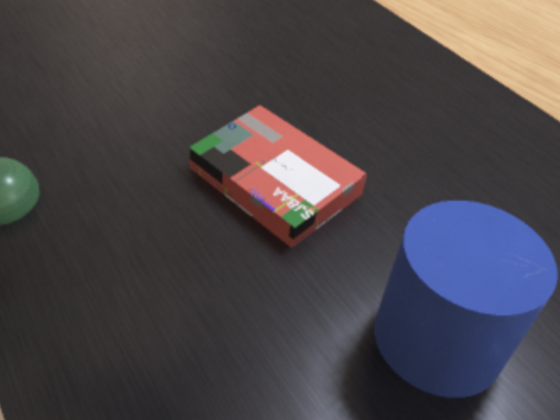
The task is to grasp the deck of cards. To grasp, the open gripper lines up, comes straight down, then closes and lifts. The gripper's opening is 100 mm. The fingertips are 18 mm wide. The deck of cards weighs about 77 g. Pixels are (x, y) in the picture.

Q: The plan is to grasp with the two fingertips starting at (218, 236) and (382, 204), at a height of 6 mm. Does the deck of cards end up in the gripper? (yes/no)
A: no
